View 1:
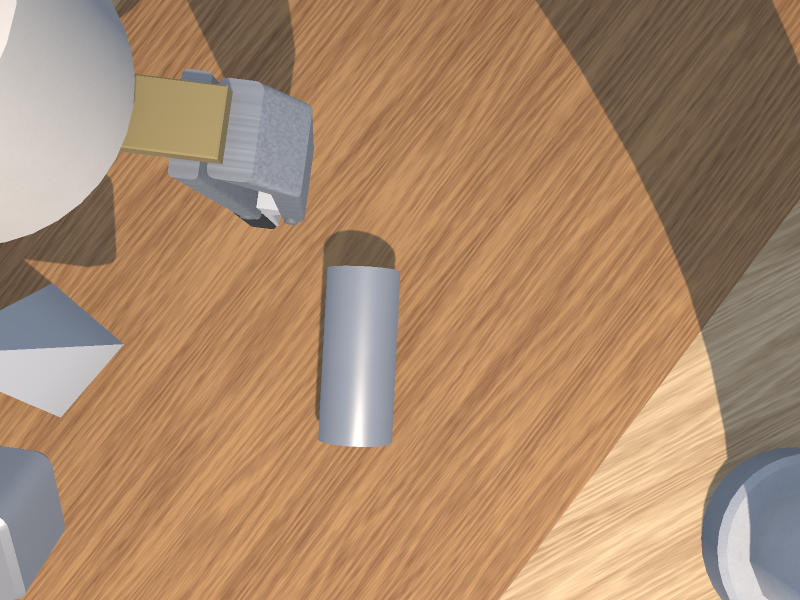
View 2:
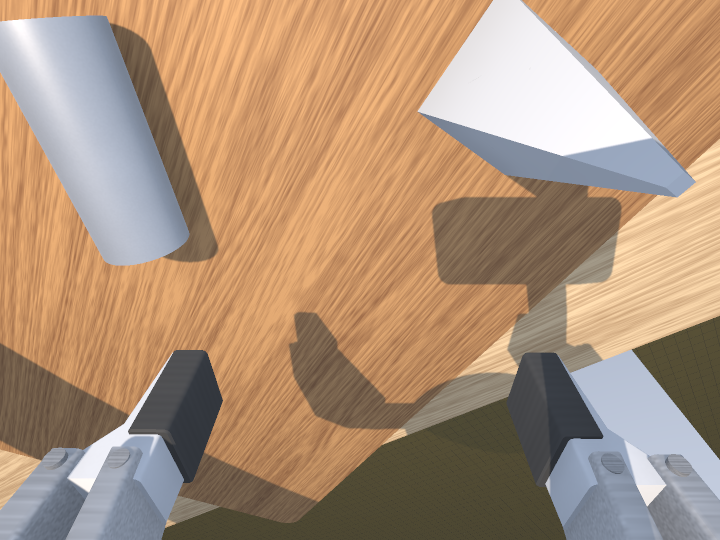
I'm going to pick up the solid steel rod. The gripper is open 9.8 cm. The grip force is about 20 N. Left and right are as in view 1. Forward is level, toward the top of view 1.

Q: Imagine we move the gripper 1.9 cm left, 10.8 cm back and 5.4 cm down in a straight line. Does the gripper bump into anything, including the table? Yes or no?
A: Yes
